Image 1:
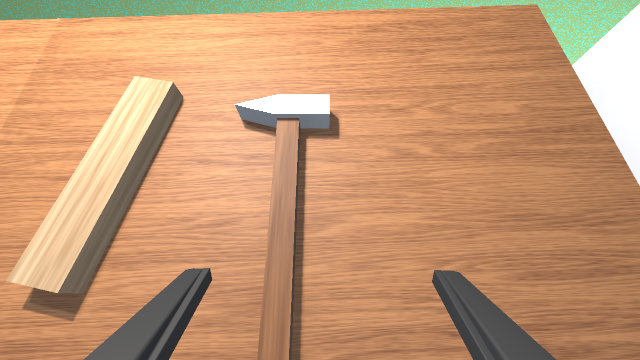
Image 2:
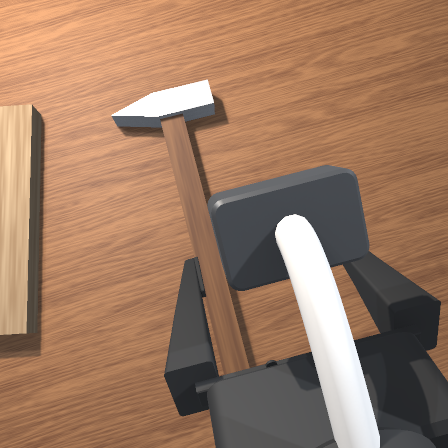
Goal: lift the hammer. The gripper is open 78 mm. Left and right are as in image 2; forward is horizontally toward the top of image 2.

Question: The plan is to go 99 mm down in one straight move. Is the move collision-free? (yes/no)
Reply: yes
